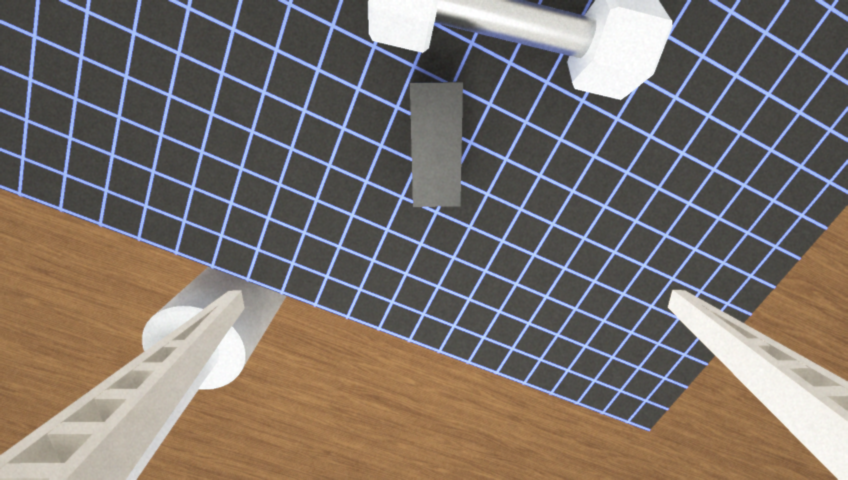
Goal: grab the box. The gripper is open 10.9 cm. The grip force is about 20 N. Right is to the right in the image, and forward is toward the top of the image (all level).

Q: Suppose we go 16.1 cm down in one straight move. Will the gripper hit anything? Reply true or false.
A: false
